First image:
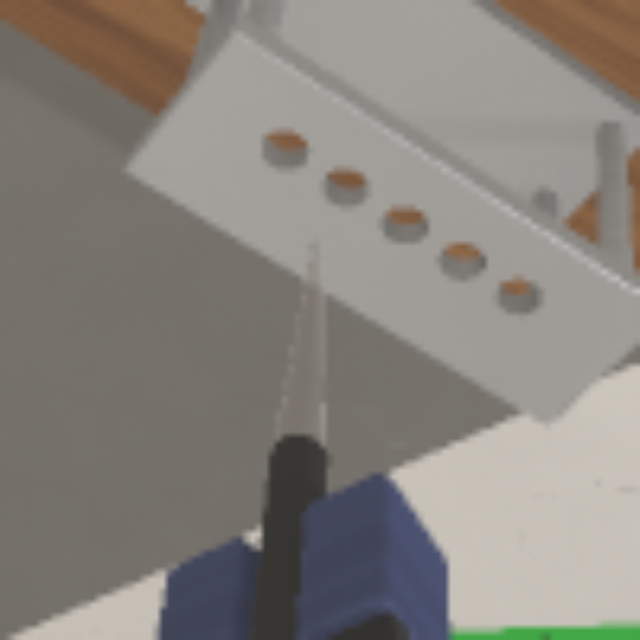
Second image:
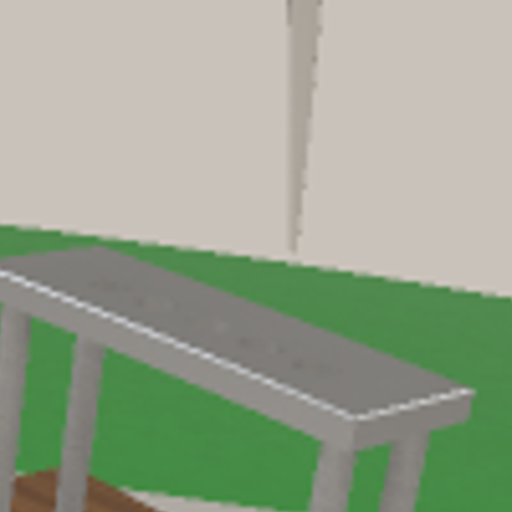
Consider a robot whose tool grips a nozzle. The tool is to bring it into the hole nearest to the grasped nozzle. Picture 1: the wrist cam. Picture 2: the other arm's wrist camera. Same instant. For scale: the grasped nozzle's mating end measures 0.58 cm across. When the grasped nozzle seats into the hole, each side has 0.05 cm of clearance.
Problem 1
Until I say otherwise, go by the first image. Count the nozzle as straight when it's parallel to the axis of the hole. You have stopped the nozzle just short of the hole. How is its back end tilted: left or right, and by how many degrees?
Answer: Right, 3°
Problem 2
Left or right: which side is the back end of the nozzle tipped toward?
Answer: Right
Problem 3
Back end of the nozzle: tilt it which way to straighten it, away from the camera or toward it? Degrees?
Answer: Away from the camera, 10°
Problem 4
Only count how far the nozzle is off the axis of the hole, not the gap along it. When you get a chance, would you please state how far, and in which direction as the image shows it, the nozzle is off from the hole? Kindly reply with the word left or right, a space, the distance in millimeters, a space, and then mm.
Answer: left 2.6 mm
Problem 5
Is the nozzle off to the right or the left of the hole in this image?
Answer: The left
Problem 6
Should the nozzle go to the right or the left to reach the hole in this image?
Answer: The right
